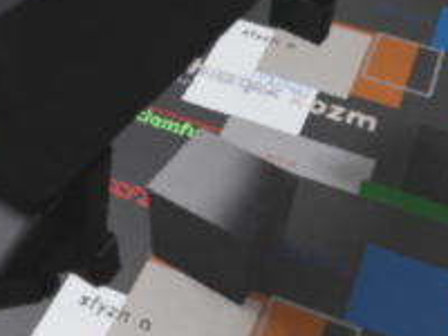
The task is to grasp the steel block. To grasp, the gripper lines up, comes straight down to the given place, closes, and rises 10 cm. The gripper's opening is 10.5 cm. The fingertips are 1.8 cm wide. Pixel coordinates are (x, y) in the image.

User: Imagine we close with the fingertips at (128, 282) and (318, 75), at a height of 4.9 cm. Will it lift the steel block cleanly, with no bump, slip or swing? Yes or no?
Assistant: No
